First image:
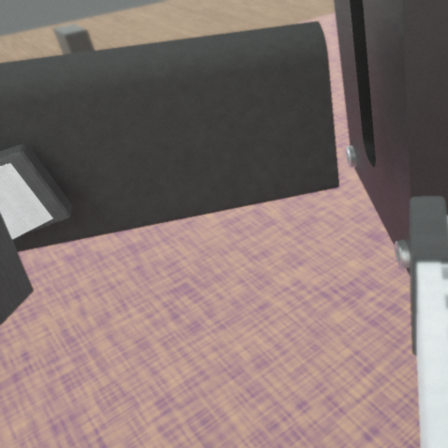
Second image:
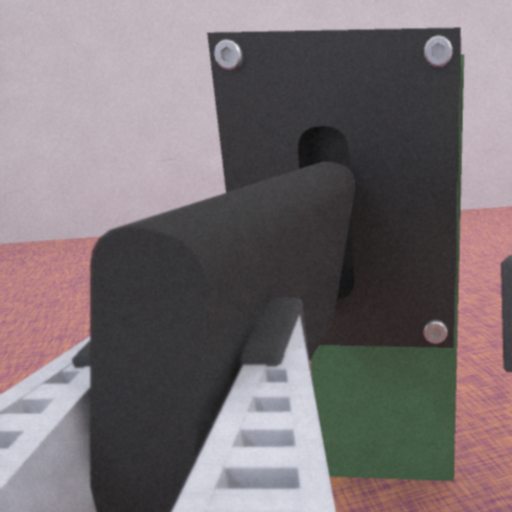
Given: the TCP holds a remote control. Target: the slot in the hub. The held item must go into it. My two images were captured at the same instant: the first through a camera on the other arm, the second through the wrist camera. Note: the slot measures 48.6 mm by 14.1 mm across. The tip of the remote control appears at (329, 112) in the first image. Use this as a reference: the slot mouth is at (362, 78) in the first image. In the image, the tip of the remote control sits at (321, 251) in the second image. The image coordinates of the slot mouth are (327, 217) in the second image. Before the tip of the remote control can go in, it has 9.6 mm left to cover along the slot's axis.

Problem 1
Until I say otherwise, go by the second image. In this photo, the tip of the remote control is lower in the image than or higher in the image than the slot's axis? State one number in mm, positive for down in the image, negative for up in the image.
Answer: 7.5
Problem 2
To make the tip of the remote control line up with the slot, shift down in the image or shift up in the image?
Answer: Up
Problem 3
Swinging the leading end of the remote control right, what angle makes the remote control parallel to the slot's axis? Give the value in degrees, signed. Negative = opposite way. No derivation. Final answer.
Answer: 0
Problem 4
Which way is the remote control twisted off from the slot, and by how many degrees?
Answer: Clockwise, 12°
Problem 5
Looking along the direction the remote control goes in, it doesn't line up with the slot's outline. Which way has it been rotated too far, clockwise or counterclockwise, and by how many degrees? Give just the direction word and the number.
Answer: clockwise 12
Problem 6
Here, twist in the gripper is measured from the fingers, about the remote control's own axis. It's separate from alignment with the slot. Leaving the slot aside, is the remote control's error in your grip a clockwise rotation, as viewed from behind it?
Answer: Yes
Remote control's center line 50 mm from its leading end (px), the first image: (121, 147)
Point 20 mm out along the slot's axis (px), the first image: (283, 90)
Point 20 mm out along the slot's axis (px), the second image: (309, 230)
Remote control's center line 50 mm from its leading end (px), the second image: (260, 312)
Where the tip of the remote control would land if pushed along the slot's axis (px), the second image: (328, 243)
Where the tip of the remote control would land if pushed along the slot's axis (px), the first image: (365, 106)
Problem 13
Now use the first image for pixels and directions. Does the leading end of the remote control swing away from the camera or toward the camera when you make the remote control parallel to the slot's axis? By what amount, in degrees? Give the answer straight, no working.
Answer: 0°
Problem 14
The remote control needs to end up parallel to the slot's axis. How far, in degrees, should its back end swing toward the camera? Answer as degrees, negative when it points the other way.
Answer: 0
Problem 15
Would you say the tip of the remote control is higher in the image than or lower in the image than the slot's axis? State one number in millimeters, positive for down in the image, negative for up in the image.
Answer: 7.0
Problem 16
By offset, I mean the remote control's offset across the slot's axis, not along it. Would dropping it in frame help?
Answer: No
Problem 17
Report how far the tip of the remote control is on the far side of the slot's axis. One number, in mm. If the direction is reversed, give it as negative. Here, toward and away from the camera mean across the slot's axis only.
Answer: 2.7
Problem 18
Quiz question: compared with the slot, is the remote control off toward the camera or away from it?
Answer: Away from it
